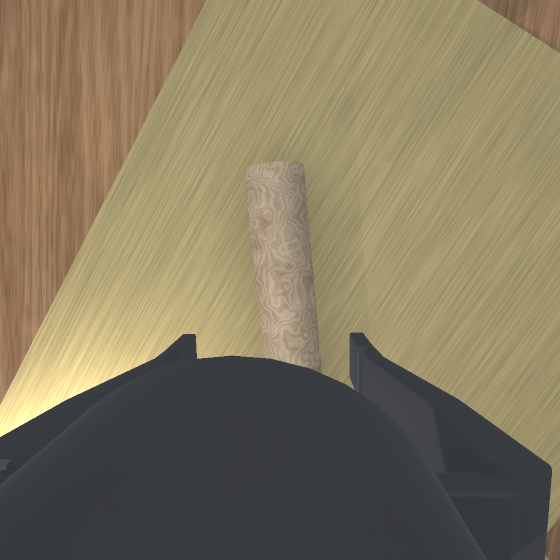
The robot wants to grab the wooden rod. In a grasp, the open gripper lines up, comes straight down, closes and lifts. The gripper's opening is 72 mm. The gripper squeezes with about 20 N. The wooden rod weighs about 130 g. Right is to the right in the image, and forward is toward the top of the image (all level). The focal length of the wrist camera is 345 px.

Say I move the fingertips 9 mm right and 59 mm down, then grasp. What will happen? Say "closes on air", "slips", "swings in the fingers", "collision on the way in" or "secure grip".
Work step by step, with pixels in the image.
Open fingertips: [235, 325] and [347, 324]
Their height above the table: 34 mm
Way in: clear.
The fingers overlap it by 5 mm from their tips.
They meet a corner or a slope.
That's too steep for friction to hold.
Answer: slips

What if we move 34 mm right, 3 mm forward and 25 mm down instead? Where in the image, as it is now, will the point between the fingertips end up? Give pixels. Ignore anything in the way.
[337, 335]

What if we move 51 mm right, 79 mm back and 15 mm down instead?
[369, 488]

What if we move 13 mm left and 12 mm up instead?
[240, 364]

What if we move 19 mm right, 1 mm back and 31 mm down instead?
[310, 339]

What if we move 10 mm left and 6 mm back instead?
[250, 367]

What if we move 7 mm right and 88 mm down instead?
[289, 314]

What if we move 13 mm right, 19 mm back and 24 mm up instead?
[301, 421]

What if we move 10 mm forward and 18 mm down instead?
[274, 325]
